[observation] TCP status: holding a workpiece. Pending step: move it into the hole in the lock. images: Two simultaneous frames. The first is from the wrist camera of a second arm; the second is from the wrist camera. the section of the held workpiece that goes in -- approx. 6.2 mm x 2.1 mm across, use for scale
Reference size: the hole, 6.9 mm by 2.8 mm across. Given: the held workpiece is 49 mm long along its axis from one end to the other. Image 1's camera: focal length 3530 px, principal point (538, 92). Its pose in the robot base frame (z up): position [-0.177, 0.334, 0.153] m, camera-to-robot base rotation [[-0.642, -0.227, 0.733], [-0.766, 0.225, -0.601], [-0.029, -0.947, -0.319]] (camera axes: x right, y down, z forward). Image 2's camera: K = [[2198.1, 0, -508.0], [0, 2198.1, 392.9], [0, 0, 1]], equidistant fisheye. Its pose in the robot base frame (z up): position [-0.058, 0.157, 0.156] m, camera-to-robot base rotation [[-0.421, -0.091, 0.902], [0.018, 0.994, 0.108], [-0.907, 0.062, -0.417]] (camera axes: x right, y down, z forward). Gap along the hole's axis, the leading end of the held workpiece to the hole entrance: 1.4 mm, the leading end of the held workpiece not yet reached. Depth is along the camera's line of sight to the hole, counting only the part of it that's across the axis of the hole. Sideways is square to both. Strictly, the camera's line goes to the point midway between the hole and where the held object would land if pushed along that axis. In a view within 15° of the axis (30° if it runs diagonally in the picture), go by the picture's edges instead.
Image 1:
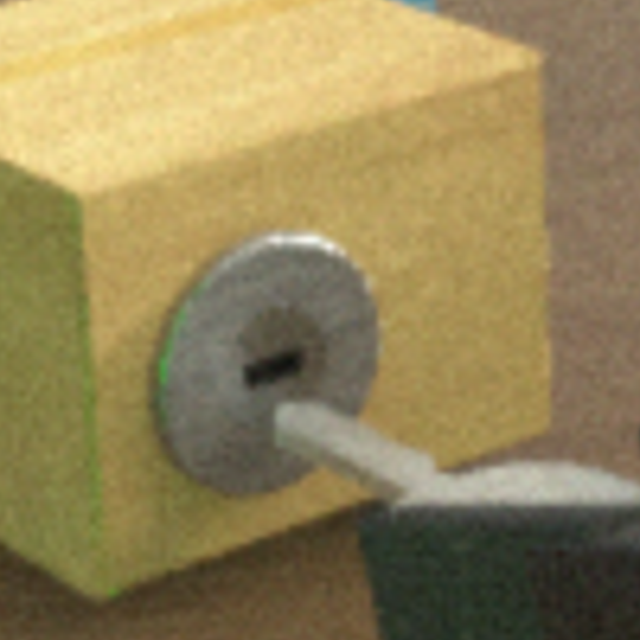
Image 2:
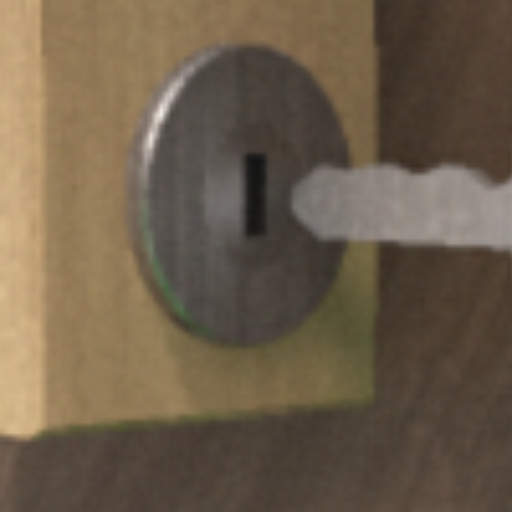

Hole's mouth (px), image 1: (274, 368)
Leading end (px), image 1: (282, 414)
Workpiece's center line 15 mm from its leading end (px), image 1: (380, 463)
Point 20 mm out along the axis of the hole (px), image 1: (406, 432)
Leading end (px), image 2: (300, 199)
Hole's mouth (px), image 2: (255, 195)
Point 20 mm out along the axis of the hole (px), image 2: (434, 201)
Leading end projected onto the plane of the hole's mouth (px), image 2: (289, 199)
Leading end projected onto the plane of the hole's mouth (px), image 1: (273, 409)

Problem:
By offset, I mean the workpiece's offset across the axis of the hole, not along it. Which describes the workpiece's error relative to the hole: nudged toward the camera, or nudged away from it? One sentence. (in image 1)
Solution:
It's nudged away from the camera.

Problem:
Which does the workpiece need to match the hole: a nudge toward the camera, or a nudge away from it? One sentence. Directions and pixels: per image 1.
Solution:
It needs a nudge toward the camera.

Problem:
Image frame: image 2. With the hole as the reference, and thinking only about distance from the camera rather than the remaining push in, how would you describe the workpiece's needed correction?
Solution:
Closer to the camera

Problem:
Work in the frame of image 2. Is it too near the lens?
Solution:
No
